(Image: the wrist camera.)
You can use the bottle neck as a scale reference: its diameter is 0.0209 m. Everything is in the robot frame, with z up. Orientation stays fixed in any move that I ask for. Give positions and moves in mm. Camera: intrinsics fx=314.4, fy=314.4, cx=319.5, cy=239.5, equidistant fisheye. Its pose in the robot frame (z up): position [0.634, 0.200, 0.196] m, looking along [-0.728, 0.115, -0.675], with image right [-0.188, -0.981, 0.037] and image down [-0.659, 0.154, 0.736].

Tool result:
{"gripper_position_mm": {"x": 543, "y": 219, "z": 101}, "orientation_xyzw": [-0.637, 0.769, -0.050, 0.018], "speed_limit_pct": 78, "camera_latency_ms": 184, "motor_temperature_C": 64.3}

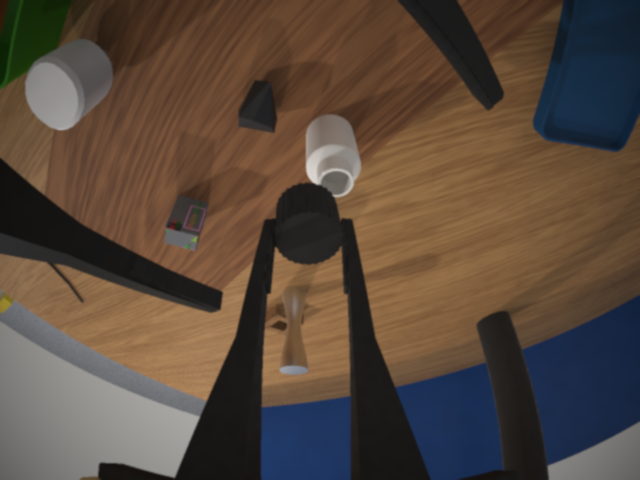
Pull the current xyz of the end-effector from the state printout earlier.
{"x": 543, "y": 219, "z": 101}
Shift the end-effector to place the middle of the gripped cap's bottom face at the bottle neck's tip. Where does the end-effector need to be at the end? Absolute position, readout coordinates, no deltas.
{"x": 527, "y": 206, "z": 66}
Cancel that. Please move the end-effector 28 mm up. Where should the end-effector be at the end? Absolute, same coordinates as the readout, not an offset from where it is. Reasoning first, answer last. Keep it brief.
Now at {"x": 543, "y": 219, "z": 101}
Move by {"x": 0, "y": 0, "z": 28}
x: 543 + 0 = 543
y: 219 + 0 = 219
z: 101 + 28 = 129
Answer: {"x": 543, "y": 219, "z": 129}
